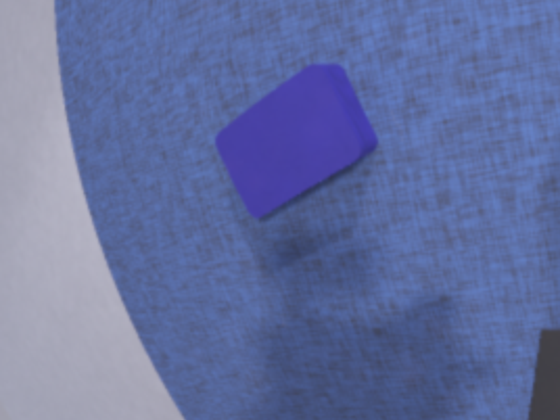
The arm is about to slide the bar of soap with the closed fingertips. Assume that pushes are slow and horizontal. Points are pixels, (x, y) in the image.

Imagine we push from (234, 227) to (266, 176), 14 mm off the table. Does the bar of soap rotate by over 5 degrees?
No
